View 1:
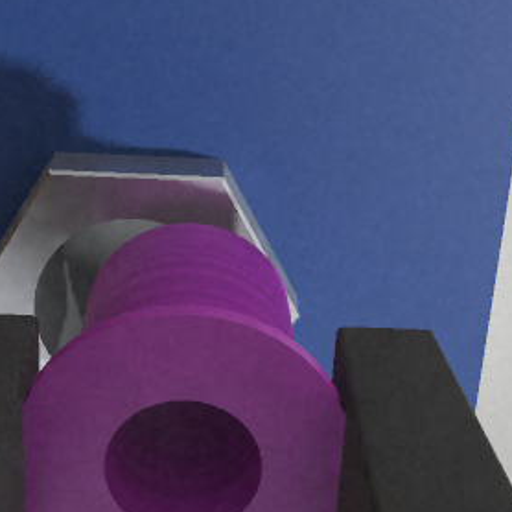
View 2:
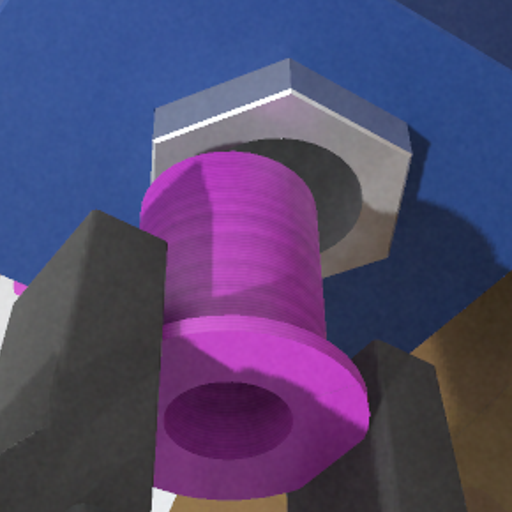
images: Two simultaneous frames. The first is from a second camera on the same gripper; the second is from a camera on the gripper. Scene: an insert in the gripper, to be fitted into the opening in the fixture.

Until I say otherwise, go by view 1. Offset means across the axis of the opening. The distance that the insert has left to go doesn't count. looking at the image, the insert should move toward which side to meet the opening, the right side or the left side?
the left side
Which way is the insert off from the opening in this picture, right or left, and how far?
Right, 6.3 mm
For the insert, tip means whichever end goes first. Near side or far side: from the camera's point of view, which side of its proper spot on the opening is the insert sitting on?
Near side
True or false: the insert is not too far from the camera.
True
